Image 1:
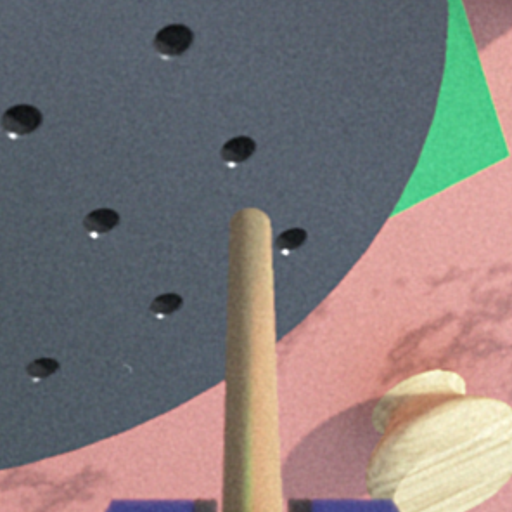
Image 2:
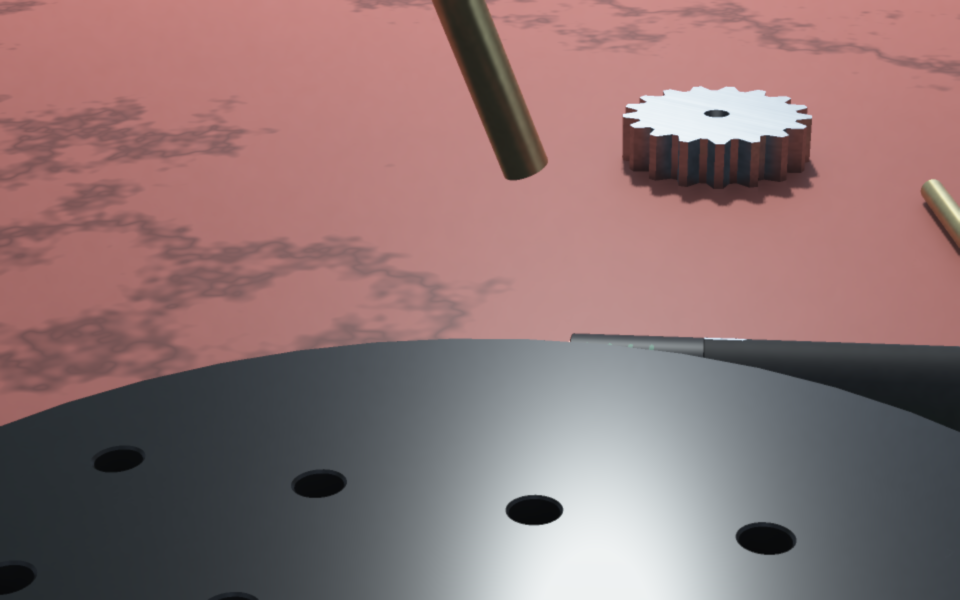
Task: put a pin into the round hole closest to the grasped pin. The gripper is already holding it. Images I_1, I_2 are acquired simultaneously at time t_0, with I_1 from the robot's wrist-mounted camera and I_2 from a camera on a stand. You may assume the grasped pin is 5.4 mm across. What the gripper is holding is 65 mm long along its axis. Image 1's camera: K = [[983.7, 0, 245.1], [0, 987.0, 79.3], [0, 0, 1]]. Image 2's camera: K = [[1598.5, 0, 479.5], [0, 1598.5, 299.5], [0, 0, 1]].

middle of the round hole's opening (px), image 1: (173, 41)
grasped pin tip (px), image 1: (249, 225)
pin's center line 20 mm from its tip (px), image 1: (250, 322)
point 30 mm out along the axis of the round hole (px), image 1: (219, 154)
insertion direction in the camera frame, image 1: [-0.28, -0.57, 0.77]
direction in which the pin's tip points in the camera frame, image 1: [0.00, -0.41, 0.91]
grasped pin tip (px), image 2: (526, 167)
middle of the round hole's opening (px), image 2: (534, 509)
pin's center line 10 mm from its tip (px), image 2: (495, 91)
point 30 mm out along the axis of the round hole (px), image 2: (531, 292)
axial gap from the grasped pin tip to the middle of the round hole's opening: 45.5 mm
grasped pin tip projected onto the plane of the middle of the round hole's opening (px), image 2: (531, 508)
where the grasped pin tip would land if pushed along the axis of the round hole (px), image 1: (173, 38)
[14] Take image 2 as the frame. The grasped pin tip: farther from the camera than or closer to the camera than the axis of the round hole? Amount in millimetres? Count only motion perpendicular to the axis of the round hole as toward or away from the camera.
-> 0.3 mm farther
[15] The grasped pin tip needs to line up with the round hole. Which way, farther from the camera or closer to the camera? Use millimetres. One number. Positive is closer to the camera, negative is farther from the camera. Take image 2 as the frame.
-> 0.3
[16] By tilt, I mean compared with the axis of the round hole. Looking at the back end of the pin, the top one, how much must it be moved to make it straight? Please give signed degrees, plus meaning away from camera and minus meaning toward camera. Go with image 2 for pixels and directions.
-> +5.5°
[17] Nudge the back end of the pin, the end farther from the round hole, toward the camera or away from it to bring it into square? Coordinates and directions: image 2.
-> Away from it
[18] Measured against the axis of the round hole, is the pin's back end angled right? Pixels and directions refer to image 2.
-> no
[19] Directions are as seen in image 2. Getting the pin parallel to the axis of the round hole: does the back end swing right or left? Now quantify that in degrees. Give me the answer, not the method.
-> 19.3° right
